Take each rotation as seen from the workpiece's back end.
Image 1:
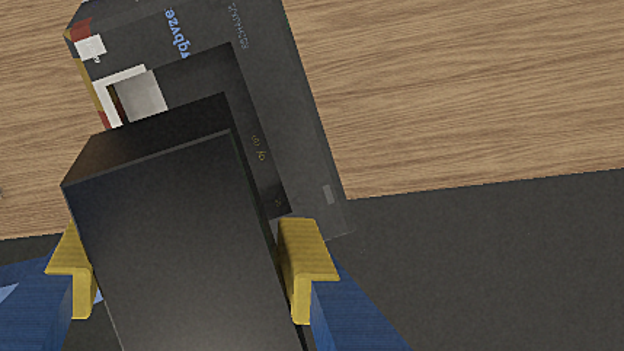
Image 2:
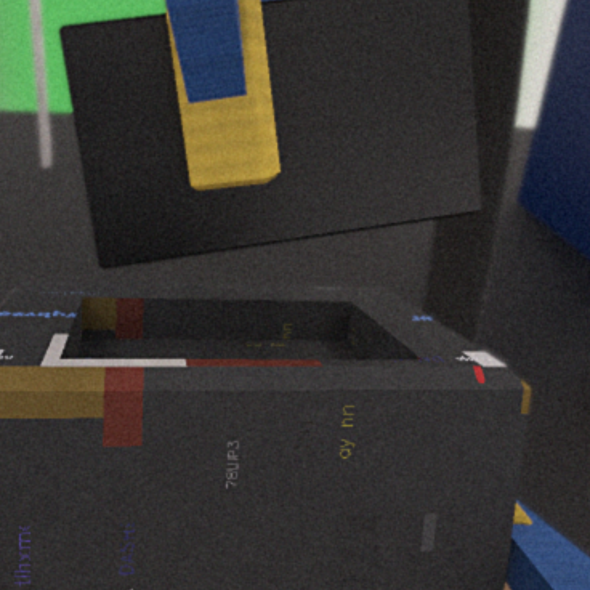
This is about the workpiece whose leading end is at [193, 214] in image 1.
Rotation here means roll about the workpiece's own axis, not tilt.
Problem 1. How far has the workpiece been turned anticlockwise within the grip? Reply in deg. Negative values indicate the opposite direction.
20.5
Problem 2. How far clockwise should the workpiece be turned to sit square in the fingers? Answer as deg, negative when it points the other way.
20.5
